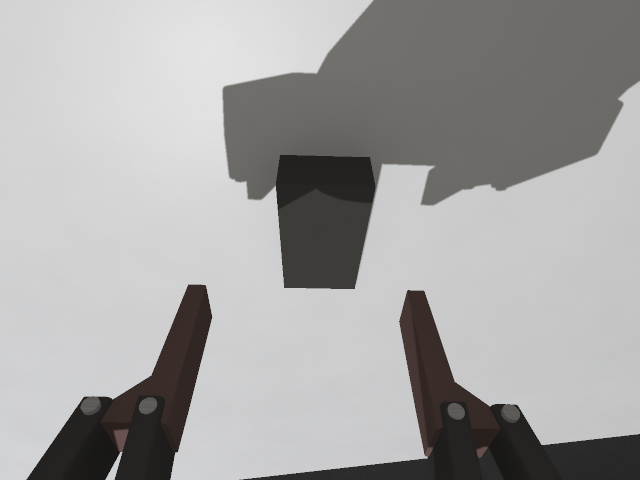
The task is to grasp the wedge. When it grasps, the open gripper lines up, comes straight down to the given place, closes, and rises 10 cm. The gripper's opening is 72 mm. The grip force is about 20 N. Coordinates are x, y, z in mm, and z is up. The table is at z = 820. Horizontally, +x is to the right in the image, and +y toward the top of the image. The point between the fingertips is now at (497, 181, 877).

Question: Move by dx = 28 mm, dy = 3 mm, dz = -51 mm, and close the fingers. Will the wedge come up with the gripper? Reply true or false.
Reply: false
